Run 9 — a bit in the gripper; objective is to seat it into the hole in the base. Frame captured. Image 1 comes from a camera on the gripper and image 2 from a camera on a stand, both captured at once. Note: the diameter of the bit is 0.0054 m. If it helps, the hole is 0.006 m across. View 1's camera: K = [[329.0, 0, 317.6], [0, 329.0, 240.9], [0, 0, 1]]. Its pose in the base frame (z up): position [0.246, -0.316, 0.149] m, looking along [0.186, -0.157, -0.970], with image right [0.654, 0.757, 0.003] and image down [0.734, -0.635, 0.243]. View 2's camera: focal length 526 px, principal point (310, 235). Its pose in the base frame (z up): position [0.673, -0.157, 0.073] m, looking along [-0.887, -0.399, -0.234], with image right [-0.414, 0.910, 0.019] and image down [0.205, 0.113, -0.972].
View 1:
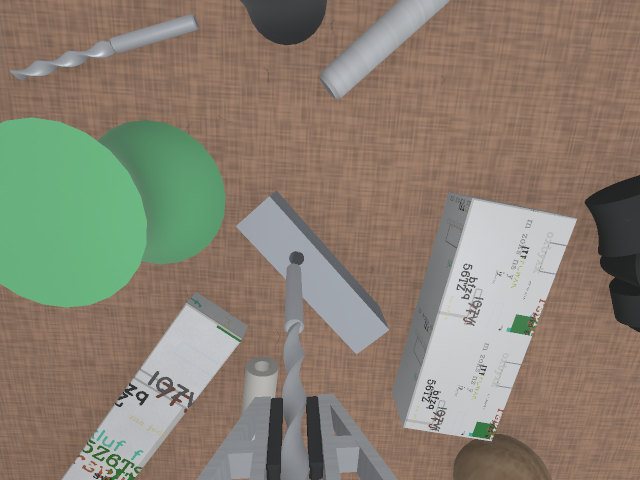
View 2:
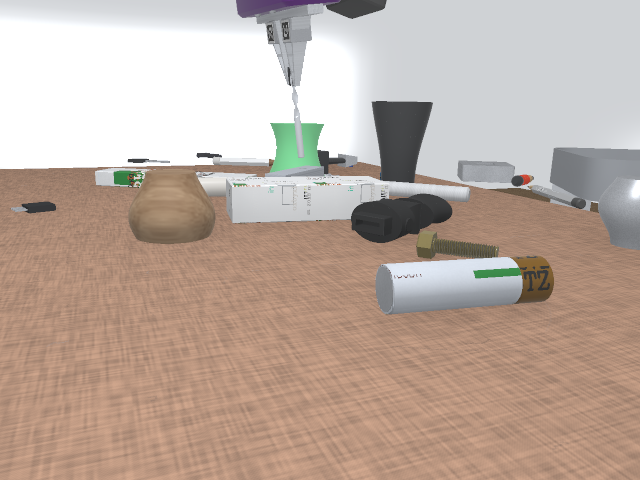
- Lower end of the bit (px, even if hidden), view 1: (293, 269)
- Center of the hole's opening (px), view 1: (296, 258)
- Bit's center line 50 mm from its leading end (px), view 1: (294, 371)
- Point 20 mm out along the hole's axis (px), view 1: (293, 275)
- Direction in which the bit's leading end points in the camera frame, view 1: [-0.07, -0.39, 0.92]
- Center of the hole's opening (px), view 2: (302, 168)
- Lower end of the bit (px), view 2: (301, 157)
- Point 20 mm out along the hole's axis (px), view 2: (303, 144)
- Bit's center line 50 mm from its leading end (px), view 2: (294, 96)
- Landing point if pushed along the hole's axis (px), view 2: (301, 168)
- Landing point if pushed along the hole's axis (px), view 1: (295, 261)

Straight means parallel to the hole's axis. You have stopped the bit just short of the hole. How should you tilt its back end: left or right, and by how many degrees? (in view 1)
Left, 6°

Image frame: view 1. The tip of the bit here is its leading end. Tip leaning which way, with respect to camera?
Toward the camera.

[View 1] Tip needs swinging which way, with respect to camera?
Away from the camera.

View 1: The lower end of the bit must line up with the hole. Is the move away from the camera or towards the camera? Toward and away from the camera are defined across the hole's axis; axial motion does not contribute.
Towards

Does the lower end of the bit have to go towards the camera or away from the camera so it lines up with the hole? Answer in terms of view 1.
Towards

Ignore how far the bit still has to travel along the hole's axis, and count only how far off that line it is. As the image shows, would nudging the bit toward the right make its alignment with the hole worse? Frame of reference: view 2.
No

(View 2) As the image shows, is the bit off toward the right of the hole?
No
